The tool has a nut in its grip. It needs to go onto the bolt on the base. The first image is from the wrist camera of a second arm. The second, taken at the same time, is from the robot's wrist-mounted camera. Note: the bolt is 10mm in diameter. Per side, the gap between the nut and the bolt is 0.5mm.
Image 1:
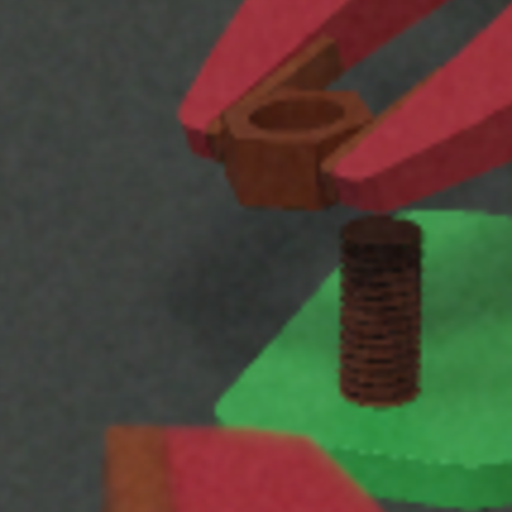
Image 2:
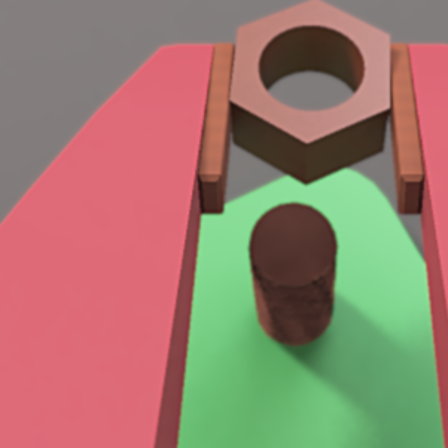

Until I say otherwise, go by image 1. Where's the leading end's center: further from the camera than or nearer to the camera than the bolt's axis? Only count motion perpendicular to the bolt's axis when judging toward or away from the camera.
nearer
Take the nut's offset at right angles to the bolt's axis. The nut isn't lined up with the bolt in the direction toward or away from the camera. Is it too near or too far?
Too near
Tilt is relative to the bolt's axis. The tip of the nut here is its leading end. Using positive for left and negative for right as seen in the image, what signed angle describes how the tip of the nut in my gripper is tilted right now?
-4°
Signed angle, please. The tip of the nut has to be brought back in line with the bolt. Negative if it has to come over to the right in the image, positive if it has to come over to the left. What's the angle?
4°
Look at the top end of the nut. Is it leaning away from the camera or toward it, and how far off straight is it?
Toward the camera, 3 degrees
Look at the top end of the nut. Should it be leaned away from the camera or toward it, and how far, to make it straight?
Away from the camera, 3 degrees
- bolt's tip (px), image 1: (382, 228)
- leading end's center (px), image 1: (301, 183)
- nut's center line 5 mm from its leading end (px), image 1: (298, 143)
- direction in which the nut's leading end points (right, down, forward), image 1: [0.12, 0.91, 0.40]
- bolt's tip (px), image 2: (292, 241)
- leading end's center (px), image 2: (310, 113)
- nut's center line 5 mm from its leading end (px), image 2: (311, 86)
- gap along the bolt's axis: 8 mm
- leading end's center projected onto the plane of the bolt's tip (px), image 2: (310, 147)
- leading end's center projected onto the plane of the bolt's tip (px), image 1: (301, 248)
